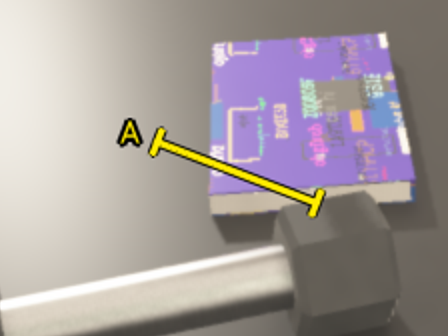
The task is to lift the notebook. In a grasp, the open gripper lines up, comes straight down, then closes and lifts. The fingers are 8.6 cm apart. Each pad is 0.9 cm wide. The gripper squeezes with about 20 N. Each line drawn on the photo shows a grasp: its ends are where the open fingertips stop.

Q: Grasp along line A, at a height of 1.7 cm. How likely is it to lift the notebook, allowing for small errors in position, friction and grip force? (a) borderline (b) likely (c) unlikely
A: c
